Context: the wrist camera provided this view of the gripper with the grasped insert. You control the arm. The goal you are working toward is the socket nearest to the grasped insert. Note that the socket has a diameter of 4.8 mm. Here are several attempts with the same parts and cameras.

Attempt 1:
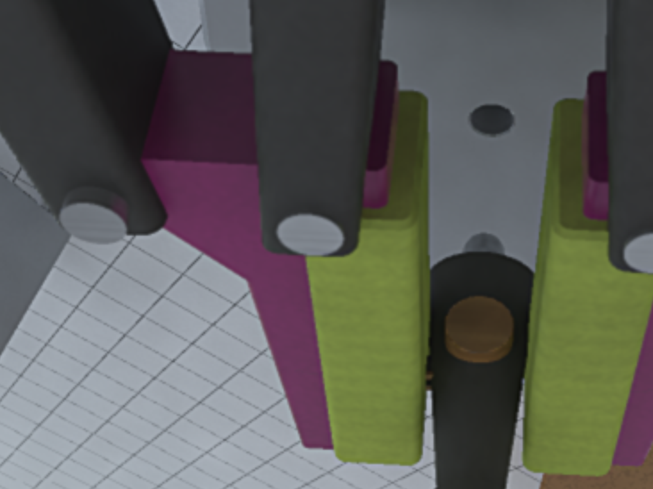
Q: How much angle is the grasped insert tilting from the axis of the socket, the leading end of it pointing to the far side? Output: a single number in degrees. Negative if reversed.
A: 0
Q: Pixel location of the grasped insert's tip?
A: (484, 243)

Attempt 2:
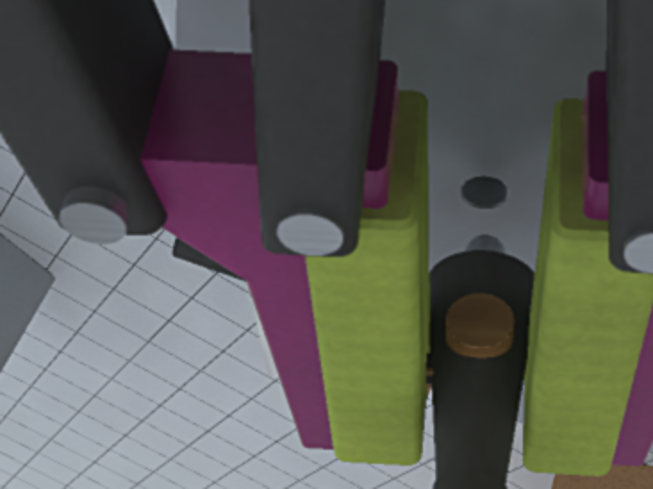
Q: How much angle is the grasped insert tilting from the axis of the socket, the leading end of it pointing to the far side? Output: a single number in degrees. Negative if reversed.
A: 2
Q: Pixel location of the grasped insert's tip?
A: (485, 245)

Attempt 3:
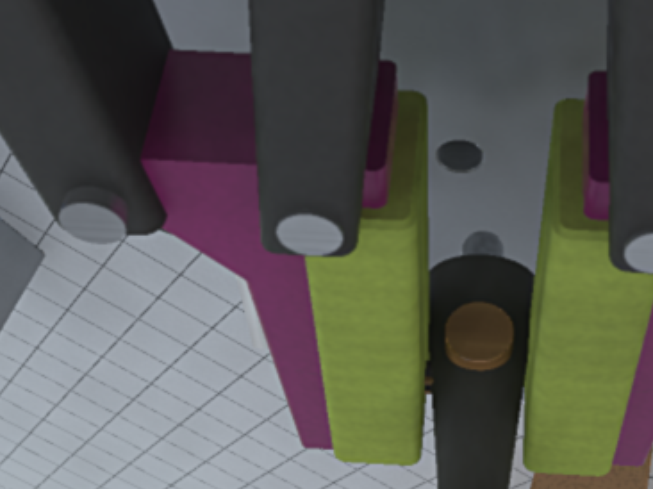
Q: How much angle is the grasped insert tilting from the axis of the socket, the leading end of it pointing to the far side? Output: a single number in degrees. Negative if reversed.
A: -4
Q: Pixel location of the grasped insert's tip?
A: (483, 240)

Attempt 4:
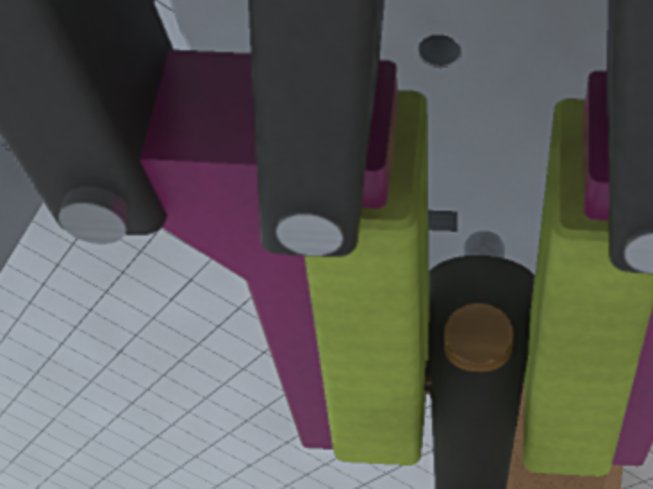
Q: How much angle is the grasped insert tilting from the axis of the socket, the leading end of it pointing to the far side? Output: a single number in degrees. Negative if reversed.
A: -5
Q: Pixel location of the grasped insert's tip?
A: (484, 239)

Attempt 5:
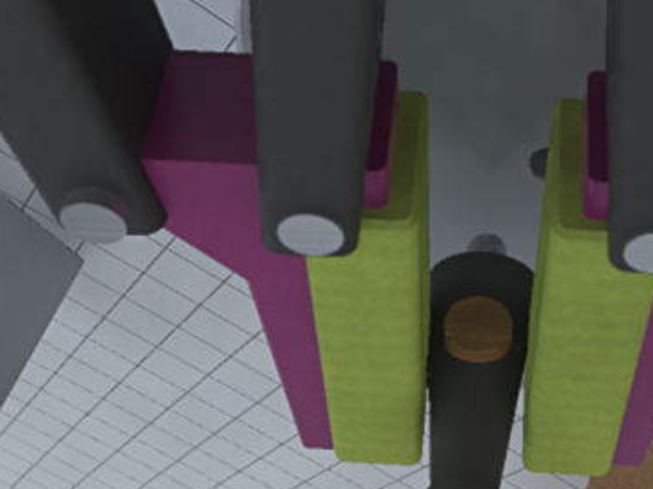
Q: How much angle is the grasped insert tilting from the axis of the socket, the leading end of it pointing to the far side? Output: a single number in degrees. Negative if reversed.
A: 0
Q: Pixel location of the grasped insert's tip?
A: (487, 243)

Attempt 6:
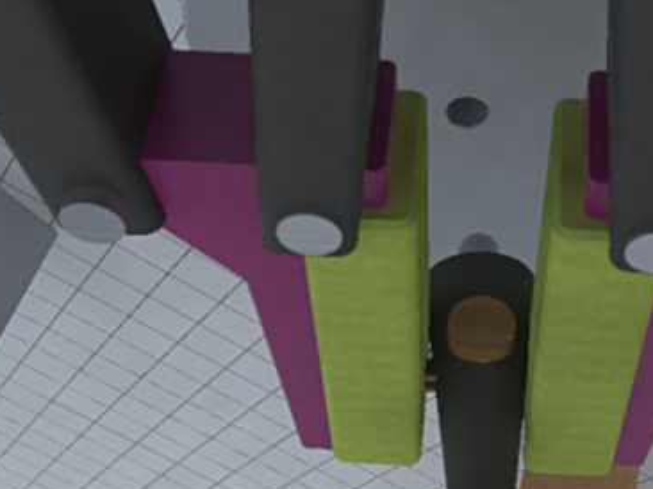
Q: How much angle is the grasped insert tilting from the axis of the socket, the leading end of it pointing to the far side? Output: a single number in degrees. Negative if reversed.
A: 0
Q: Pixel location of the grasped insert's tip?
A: (479, 243)

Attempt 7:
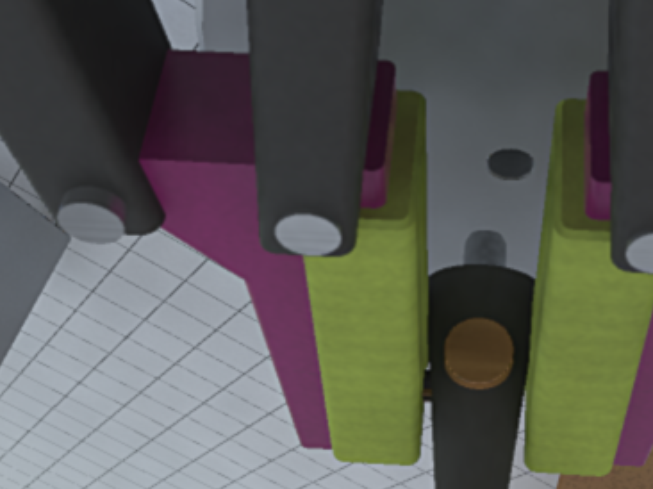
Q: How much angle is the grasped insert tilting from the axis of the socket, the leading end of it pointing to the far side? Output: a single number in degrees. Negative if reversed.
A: -11
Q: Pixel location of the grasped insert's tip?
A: (486, 237)

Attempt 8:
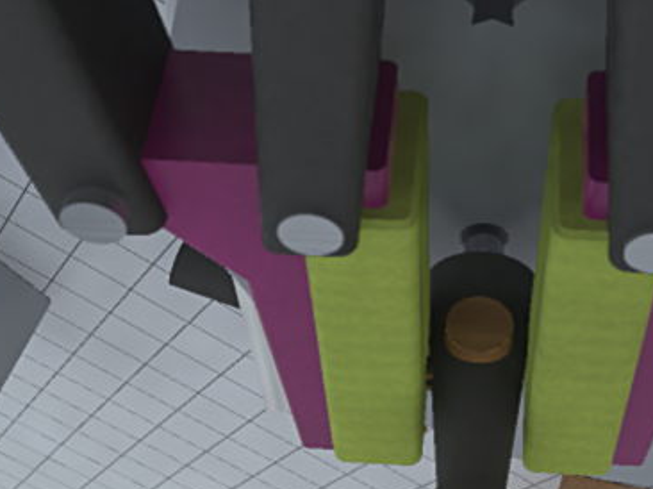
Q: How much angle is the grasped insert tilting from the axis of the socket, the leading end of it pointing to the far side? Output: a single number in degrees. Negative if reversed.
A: 0
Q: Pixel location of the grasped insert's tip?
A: (484, 243)
